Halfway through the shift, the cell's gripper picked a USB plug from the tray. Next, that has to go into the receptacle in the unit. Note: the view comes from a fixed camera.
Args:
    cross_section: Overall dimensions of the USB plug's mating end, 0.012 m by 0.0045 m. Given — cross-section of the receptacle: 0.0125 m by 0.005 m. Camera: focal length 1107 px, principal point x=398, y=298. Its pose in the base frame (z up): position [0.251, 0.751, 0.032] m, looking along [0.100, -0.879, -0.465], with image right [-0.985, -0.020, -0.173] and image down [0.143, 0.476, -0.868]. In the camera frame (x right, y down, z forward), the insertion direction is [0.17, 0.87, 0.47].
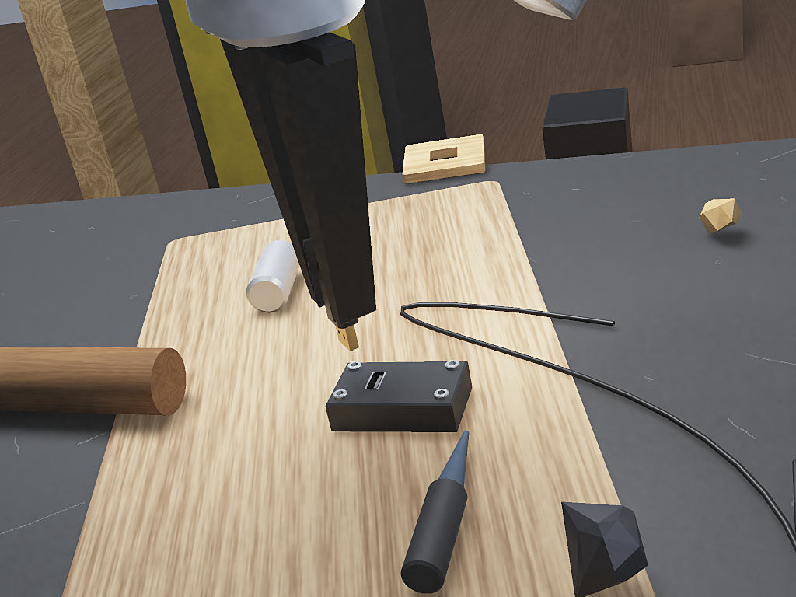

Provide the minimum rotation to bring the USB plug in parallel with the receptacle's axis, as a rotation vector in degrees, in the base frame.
[0, 0, 0]
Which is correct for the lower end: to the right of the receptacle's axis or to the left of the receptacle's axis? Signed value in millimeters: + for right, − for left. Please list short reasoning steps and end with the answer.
Lower end at x=349, y=344, receptacle at x=375, y=380
Gap along the axis ≈ 18.3 mm
Pushed straight in, it lands at x=357, y=380
Its miss has a component of 17.7 px left
Scale that way ≈ 2.31 px/mm
Offset = 17.7 / 2.31 = 7.7 mm
Answer: -7.7
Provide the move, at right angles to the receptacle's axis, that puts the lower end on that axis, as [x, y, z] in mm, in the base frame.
[-8.1, 2.3, 0.0]
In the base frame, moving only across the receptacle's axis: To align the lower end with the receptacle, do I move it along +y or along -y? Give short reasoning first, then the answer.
Move right ≈ 7.7 mm, along [-0.99, -0.16, 0.00]
Move to the far side ≈ -3.6 mm, along [0.16, -0.99, 0.00]
y: 7.7 × -0.16 + -3.6 × -0.99 = 2.3 mm
Answer: +y
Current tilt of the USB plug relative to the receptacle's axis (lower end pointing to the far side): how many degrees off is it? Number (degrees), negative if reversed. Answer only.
0
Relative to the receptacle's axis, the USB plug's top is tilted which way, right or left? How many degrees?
0°
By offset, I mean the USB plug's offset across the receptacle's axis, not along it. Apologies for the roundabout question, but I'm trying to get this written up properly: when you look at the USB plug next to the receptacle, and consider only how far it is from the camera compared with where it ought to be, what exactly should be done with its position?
Move it closer to the camera
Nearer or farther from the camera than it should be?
farther
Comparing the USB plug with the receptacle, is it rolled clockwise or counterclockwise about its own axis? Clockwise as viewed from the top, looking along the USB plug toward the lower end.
Counterclockwise
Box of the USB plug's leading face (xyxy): [338, 337, 359, 351]
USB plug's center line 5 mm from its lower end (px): x=346, y=334
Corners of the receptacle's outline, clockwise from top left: x=373, y=372, x=384, y=372, x=377, y=388, x=366, y=388
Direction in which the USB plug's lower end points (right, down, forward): [0.18, 0.87, 0.47]
